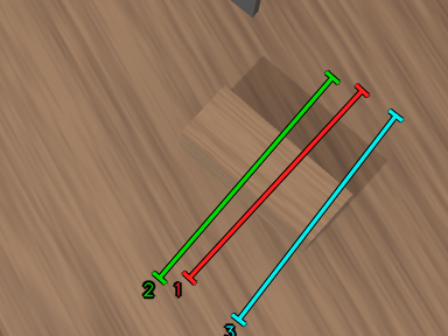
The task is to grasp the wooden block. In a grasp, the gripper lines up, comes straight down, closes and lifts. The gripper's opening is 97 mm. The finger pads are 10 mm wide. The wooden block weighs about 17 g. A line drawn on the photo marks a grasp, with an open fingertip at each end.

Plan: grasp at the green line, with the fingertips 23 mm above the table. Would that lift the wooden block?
No
